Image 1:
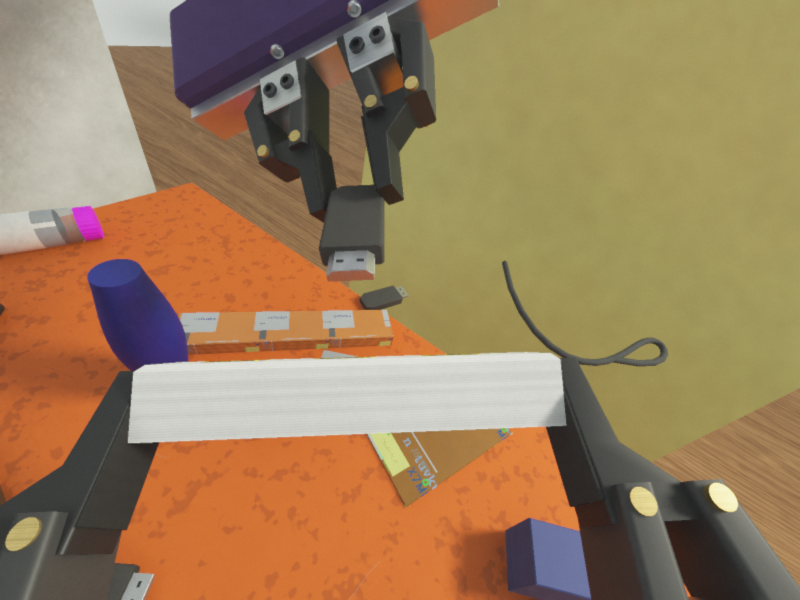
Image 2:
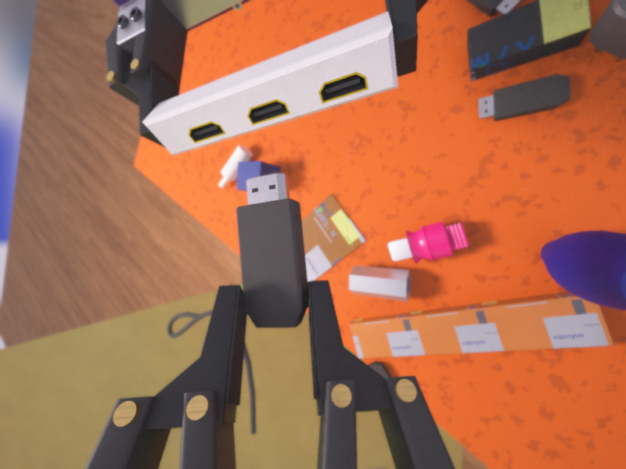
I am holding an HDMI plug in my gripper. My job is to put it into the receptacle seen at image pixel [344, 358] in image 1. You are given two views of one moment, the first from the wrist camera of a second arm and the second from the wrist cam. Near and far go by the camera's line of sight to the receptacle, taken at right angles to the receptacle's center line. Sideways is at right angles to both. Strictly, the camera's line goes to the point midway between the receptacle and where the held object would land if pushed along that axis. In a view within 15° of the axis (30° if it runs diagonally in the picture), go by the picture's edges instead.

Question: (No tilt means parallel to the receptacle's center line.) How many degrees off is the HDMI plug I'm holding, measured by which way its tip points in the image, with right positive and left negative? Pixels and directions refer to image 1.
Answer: -5°
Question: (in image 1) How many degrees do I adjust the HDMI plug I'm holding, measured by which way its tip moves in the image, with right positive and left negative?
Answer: 5°
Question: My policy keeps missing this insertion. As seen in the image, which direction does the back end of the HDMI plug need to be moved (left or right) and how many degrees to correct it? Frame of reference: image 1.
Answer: Left, 5 degrees
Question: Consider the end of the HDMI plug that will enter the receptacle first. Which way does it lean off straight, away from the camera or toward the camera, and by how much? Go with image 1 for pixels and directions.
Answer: Toward the camera, 35°
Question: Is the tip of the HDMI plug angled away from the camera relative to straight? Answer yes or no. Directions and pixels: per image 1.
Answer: no
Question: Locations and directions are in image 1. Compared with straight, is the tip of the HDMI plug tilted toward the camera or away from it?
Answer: The tip is tilted 35° toward the camera.
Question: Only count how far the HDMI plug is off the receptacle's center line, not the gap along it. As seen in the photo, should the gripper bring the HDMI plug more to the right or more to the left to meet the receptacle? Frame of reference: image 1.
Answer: It should bring it more to the left.
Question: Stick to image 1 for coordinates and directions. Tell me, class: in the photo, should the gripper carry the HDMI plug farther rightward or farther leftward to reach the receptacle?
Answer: It should carry it farther leftward.
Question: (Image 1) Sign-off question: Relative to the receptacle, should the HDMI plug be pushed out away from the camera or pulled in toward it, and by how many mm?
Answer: In toward the camera, 9.8 mm
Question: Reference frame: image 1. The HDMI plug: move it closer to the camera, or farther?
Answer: Closer
